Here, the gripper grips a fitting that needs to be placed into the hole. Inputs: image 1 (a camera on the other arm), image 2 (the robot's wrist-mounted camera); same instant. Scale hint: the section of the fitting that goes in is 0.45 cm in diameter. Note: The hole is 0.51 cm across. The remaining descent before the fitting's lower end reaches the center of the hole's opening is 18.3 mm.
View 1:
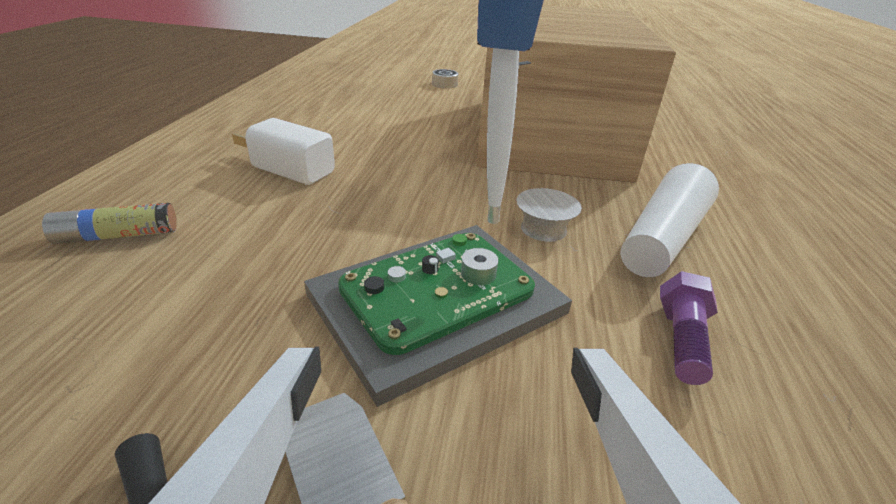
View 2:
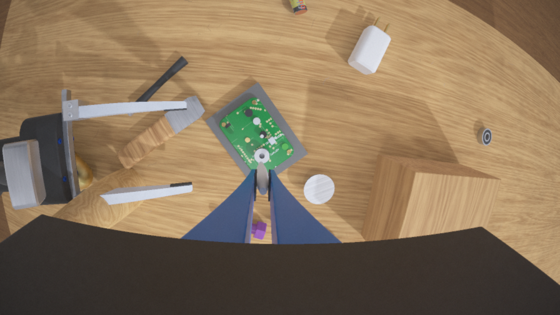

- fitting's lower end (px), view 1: (493, 221)
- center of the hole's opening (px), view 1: (480, 258)
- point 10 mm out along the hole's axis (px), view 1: (482, 237)
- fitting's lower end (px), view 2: (260, 163)
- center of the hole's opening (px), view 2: (261, 156)
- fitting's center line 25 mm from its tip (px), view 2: (261, 170)
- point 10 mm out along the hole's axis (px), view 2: (261, 158)
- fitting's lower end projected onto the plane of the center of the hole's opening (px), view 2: (261, 159)
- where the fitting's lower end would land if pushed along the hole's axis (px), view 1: (488, 260)
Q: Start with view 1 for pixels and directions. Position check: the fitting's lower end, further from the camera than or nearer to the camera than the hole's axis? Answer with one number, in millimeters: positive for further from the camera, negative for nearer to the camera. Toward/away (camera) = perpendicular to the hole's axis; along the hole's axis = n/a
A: -0.3
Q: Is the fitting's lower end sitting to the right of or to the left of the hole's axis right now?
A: right
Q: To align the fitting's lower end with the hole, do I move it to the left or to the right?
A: left
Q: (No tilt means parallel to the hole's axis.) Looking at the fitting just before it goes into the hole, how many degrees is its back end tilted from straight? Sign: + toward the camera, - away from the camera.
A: -1.6°
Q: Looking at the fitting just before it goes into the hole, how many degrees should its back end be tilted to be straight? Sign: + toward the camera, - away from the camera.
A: +1.6°
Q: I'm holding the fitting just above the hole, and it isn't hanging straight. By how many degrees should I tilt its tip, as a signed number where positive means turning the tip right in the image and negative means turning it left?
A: -2.2°
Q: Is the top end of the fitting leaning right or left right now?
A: Left
